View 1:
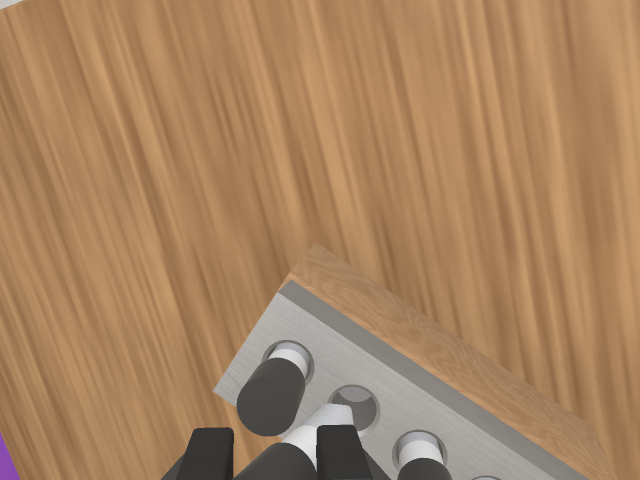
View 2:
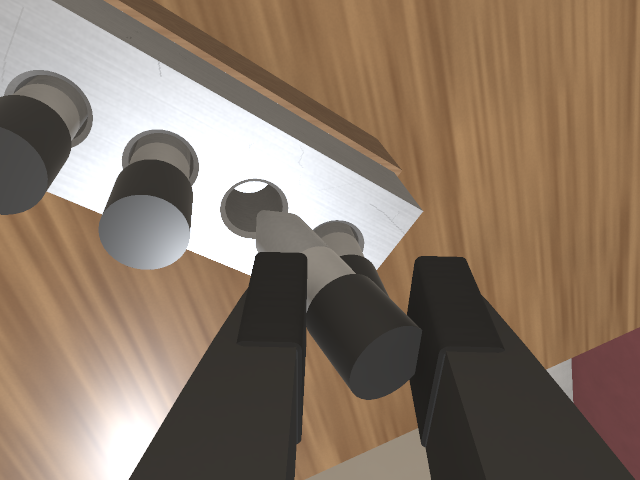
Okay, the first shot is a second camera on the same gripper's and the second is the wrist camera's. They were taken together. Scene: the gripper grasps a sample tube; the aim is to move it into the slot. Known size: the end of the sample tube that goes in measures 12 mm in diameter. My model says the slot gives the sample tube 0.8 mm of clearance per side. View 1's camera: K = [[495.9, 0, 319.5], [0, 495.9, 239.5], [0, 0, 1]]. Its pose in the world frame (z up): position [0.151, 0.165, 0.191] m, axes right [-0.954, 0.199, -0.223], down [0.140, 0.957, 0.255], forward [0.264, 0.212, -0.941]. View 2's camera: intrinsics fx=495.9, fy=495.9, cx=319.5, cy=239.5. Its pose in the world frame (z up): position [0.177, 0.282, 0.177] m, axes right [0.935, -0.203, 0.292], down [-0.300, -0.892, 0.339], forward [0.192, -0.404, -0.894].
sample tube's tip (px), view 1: (346, 410)
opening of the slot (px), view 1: (353, 411)
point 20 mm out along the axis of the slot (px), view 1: (349, 444)
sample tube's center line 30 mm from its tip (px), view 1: (302, 459)
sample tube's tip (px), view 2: (262, 215)
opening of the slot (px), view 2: (254, 209)
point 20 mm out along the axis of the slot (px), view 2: (261, 256)
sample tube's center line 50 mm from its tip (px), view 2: (382, 355)
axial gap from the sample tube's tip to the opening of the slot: 1.7 mm
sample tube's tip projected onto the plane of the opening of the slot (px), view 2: (262, 212)
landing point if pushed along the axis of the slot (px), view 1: (347, 407)

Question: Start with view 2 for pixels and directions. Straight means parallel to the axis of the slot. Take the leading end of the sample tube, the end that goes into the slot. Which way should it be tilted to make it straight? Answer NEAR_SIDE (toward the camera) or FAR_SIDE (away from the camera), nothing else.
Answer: FAR_SIDE

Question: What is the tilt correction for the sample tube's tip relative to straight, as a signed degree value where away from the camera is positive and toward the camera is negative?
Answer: +2°

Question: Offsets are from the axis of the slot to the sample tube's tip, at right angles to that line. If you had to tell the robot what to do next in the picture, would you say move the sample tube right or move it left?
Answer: I'd say move it left.

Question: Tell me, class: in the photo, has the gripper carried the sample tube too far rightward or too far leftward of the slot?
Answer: It has carried it too far rightward.

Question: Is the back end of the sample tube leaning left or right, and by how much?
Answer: Right, 17°

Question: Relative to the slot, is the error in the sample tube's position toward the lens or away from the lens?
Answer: Away from the lens

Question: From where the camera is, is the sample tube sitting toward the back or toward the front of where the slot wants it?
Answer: back
